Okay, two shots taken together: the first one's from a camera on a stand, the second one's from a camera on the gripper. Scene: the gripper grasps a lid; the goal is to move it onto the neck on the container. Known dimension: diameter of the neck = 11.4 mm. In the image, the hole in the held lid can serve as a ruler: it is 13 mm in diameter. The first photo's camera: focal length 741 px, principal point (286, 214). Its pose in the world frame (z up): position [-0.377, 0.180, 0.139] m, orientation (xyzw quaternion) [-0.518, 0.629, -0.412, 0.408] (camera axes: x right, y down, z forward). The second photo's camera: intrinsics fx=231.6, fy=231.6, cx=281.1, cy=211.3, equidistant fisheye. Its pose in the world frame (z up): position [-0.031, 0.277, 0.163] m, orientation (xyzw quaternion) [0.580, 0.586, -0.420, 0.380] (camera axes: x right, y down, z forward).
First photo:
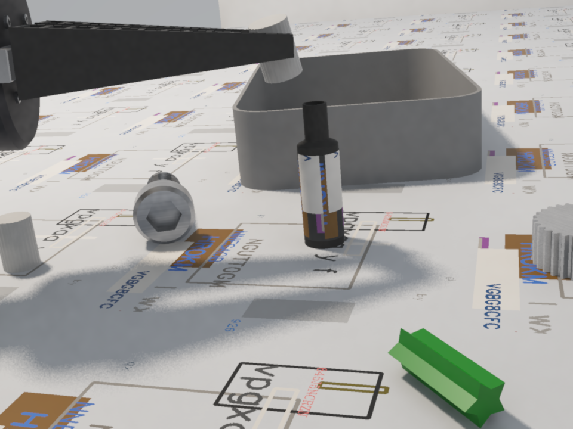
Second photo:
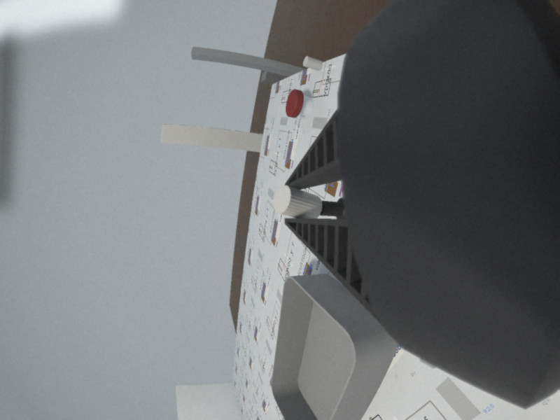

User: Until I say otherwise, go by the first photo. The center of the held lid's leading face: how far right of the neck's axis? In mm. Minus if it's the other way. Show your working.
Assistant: Leading end at (283, 75), neck at (314, 103)
Gap along the axis ≈ 14.0 mm
Pushed straight on, it lands at (286, 105)
Its miss has a component of 28.2 px left
Scale that way ≈ 2.17 px/mm
Offset = 28.2 / 2.17 = 13.0 mm
Final answer: -13.0
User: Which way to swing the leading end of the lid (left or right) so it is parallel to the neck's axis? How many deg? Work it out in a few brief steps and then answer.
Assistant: Leading end at (283, 75)
20 mm back along its center line: (270, 33)
If it were straight, that would be at (279, 30)
The difference has a component of 8.8 px left
At about 2.26 px/mm, that's 8.8 / 2.26 = 3.9 mm
Its tail end leans asin(3.9 / 20) = 11° that way, so its leading end points right
Final answer: Left, 11°
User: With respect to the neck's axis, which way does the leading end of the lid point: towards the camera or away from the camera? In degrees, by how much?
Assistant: Away, 10°
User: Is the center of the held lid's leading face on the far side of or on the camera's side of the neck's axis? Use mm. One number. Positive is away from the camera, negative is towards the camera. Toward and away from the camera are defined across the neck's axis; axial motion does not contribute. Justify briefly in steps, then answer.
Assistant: The first photo: leading end at (283, 75), neck at (314, 103)
The second photo: leading end at (312, 208), neck at (321, 208)
Let g be the gap along the axis, d the offset away from the first photo's camera, and s the offset to the right in the first photo
s ≈ -13.0 mm
In the first photo it looks 13.6 mm out along the axis: 0.98 g + 0.19 d = 13.6
In the second photo it looks 0.4 mm across the axis (down is positive): 1.0 d - 0.06 s = 0.4
Solving: g = 14.0 mm, d = -0.4 mm
Final answer: -0.4
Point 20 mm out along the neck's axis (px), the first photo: (311, 59)
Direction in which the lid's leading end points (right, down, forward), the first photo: [0.28, 0.83, 0.48]
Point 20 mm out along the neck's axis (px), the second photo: (296, 206)
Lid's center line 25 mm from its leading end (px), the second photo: (282, 199)
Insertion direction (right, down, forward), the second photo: [0.93, 0.05, 0.36]
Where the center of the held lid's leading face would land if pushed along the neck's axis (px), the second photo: (330, 209)
